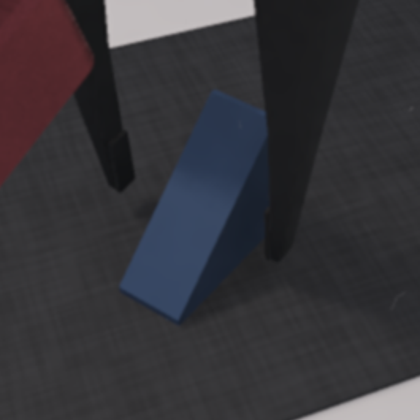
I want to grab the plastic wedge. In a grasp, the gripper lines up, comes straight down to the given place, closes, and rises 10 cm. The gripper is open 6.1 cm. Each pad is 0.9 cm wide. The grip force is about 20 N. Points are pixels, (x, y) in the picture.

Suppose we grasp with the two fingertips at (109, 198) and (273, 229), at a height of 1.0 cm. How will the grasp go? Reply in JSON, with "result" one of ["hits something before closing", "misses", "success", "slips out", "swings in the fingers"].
{"result": "success"}
